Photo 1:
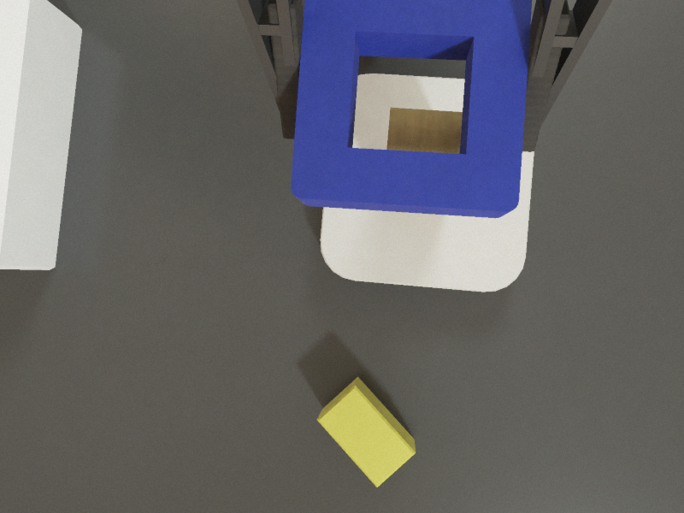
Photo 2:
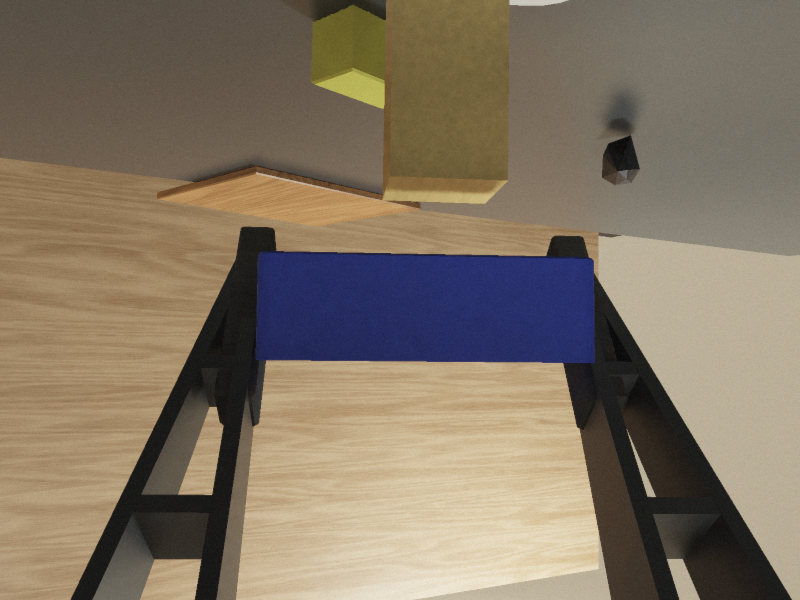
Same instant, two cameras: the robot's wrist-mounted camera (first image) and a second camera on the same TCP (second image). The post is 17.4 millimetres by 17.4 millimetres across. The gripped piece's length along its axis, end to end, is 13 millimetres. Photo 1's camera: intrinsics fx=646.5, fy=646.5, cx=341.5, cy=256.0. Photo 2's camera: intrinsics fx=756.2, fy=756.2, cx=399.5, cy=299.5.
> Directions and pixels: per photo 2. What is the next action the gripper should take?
Move the gripped piece 4 mm right and 5 mm to the far side. Then push it straight on.
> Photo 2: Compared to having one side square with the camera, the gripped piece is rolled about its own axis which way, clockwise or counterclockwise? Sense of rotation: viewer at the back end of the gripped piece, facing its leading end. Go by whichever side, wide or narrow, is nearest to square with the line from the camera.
clockwise
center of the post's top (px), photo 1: [425, 148]
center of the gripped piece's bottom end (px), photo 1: [408, 110]
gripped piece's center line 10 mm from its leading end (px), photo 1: [410, 96]
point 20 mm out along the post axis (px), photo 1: [430, 127]
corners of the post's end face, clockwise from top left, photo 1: [390, 107], [467, 112], [461, 189], [383, 183]
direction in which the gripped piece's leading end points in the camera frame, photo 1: [0.08, 0.04, 1.00]
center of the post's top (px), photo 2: [441, 191]
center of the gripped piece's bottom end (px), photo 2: [414, 272]
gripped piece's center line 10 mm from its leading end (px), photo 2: [414, 339]
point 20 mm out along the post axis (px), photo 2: [439, 318]
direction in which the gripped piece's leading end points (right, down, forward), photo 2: [0.01, -1.00, 0.07]
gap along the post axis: 13 mm
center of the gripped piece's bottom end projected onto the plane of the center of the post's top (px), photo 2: [415, 183]
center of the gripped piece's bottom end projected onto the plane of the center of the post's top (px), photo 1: [407, 125]
